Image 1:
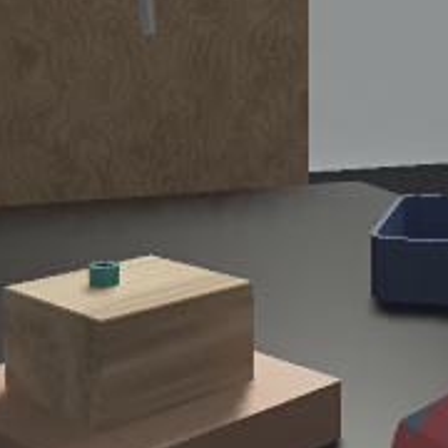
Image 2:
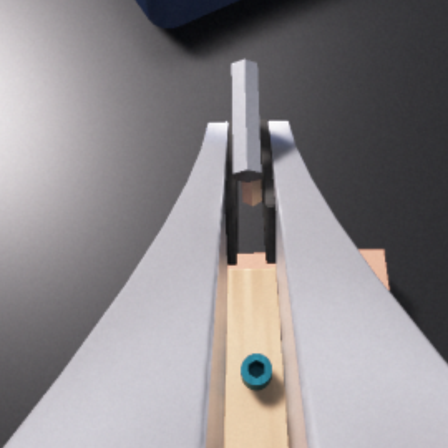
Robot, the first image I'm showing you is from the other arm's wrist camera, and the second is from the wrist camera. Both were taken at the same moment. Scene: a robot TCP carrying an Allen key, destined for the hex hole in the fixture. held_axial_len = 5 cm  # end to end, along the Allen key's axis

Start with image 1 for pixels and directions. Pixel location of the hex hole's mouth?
[103, 265]

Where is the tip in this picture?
[148, 34]

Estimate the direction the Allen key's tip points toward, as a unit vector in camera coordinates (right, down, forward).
[0.09, 0.99, 0.14]

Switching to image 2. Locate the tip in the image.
[252, 196]

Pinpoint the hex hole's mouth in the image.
[256, 368]

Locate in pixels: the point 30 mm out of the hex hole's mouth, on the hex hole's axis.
[255, 333]

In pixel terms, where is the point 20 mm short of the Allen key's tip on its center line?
[249, 156]

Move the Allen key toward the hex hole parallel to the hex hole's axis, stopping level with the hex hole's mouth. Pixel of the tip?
[254, 306]

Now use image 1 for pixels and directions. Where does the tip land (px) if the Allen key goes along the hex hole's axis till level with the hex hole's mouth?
[152, 254]

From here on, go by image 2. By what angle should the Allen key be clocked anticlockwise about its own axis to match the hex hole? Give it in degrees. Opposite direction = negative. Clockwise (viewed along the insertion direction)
0.0

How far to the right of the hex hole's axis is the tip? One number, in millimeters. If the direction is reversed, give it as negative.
-0.2

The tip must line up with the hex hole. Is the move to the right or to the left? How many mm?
0.2 mm right

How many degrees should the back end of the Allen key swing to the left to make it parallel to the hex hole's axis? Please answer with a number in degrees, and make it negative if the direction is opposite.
-0.9

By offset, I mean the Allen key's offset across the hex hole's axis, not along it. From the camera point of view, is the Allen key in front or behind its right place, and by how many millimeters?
Behind, 18.0 mm

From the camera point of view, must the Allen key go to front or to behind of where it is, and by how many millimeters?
To front, 18.0 mm

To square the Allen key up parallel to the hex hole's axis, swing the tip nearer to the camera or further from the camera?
nearer

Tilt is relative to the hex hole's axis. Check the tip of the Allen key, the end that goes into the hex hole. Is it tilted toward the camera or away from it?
Away from it

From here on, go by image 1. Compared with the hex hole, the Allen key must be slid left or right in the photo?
Left
